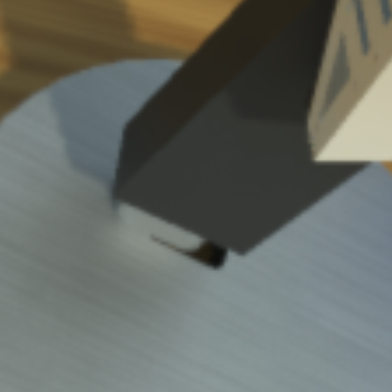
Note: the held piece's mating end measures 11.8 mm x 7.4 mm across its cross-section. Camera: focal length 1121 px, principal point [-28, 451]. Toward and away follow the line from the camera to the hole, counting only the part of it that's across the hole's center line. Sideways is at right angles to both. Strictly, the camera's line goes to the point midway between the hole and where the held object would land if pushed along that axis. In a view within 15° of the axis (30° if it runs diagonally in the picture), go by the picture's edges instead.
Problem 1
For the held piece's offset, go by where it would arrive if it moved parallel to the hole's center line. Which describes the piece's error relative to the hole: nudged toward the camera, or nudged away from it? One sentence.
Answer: It's nudged toward the camera.

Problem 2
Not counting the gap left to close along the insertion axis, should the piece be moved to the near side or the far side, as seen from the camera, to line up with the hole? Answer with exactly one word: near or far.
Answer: far

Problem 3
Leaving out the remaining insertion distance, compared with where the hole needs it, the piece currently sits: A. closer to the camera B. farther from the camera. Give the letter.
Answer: A

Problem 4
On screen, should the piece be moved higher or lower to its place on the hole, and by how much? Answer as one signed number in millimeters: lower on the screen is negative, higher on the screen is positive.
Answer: -4 mm
